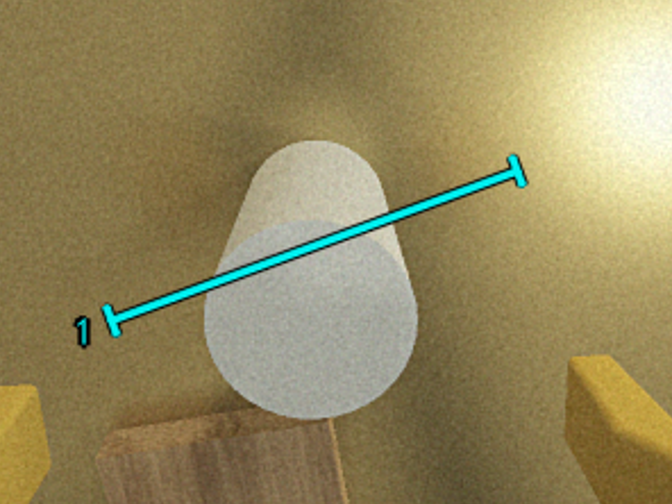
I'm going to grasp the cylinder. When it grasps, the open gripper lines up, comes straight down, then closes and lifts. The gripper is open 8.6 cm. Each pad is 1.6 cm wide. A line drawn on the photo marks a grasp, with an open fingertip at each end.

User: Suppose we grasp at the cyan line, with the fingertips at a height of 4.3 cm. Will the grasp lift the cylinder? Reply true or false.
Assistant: true
